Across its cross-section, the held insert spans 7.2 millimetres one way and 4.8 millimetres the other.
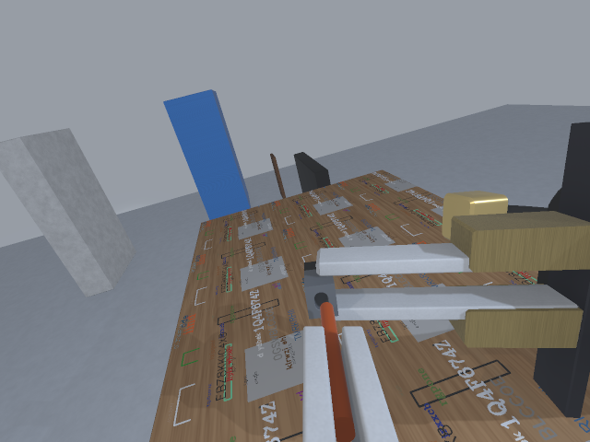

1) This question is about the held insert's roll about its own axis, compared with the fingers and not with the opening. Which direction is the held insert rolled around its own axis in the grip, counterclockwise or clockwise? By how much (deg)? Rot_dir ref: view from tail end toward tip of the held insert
8° counterclockwise
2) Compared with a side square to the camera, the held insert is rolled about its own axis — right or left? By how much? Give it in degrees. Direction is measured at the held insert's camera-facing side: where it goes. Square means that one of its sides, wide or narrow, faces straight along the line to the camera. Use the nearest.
1° left
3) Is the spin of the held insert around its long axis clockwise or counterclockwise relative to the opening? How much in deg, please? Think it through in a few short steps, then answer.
Across its tip, its midline runs from [320, 311] to [333, 310]
Matched to the opening, that would run from [320, 311] to [333, 310]
So it's rolled about 0°
Final answer: 0°
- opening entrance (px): [321, 301]
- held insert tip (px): [327, 310]
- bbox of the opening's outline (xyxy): [314, 292, 328, 310]
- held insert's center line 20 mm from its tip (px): [332, 347]
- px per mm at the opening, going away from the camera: 2.3
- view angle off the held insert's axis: 32°
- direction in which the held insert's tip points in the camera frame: [0.03, -0.25, 0.97]
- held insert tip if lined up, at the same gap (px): [322, 308]
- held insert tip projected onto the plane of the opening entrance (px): [326, 303]
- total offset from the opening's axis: 2.0 mm
